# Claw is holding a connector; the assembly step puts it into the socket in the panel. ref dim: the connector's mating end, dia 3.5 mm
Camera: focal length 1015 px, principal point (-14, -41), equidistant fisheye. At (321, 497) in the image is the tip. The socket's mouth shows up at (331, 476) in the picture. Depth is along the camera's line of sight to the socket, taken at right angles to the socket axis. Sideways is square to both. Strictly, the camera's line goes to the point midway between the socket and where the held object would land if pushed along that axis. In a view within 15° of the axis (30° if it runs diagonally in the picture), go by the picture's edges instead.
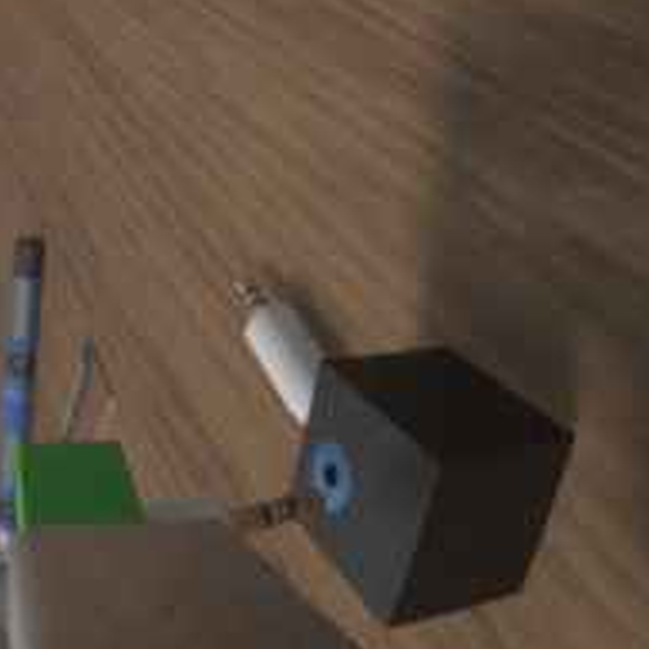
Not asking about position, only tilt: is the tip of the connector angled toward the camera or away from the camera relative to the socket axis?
Toward

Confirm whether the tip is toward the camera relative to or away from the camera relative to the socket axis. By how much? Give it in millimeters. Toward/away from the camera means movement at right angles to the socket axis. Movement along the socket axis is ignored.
6.5 mm toward

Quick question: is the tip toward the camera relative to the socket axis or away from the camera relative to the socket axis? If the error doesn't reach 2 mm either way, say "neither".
Toward

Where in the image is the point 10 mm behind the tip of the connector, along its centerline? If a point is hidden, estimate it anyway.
(249, 519)

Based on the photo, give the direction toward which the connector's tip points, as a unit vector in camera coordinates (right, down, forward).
[0.98, -0.11, 0.16]

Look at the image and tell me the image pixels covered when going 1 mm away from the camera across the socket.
3.8

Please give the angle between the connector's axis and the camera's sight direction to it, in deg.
67.8

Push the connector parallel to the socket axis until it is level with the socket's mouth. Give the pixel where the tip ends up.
(358, 492)

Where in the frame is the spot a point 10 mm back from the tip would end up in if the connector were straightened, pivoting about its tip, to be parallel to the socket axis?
(251, 507)
